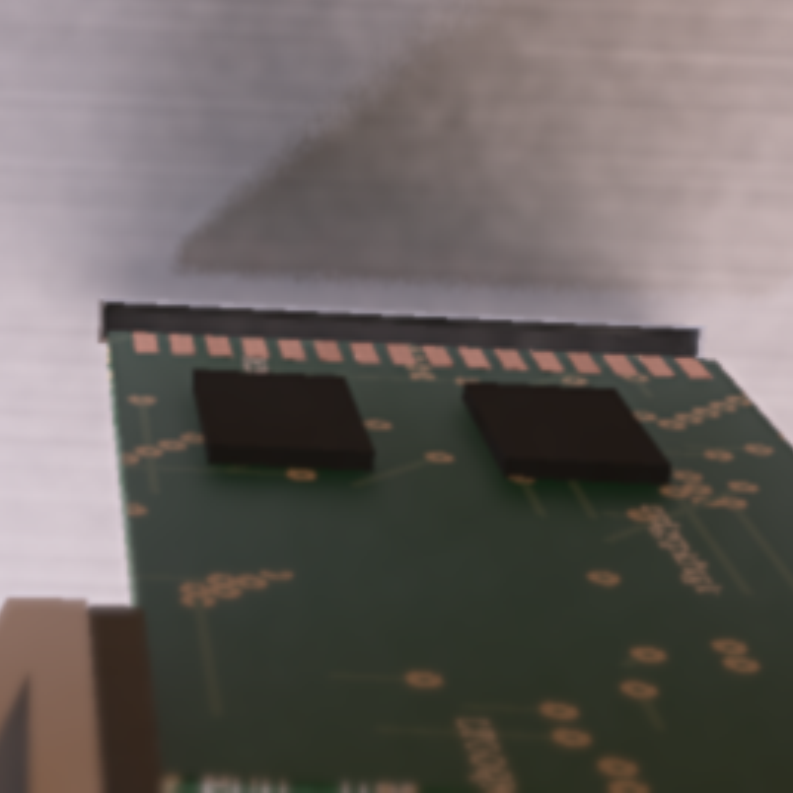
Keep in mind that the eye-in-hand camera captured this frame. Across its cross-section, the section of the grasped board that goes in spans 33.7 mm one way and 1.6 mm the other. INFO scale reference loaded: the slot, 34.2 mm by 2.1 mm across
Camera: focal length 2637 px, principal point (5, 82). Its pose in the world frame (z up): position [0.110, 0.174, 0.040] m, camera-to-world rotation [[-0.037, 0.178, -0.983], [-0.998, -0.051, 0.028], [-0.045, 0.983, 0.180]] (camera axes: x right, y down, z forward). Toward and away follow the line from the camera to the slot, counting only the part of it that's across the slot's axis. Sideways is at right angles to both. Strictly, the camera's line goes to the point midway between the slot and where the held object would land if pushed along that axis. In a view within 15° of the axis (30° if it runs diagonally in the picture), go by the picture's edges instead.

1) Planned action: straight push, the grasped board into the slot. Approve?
Yes. It's lined up and straight, so push it straight in.
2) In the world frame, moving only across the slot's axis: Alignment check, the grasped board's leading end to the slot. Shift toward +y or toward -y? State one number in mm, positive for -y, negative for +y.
+0.2
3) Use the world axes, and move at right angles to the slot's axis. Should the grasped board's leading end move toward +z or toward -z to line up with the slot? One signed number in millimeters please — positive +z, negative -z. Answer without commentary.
0.0
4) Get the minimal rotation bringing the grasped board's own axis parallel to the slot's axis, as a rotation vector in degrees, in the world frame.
[0, 0, 0]
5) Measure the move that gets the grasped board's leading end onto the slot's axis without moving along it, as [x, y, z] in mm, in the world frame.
[0.0, -0.2, 0.0]
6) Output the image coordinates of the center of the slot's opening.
(401, 334)
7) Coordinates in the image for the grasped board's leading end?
(409, 358)
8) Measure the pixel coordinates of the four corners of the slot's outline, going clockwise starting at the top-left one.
(104, 302), (701, 330), (697, 366), (102, 338)
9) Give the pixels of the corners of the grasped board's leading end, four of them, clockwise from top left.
(107, 330), (714, 358), (711, 385), (106, 357)
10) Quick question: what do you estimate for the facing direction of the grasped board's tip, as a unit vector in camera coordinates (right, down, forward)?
[0.01, -0.18, 0.98]
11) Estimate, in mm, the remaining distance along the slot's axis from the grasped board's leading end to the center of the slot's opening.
4.9 mm
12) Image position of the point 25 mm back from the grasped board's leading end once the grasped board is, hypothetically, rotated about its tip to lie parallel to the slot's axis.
(487, 510)
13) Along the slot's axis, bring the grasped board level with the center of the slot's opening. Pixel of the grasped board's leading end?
(397, 334)
